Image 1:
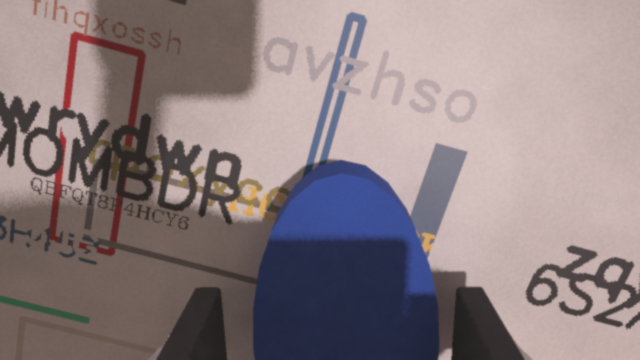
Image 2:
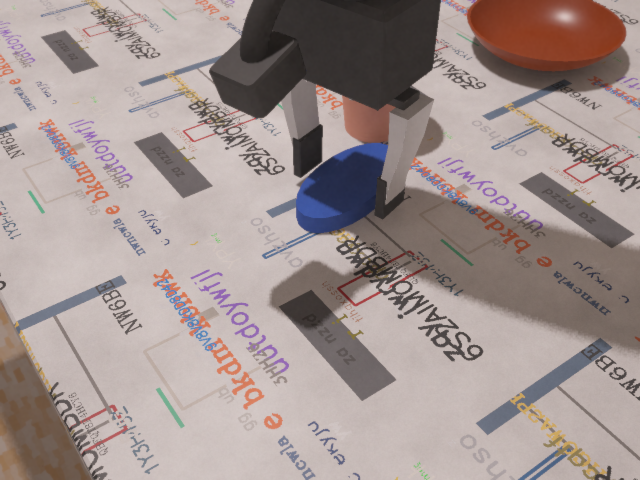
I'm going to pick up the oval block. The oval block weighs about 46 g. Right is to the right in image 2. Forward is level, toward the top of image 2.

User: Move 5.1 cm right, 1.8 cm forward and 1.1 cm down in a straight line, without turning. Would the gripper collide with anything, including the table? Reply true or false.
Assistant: true
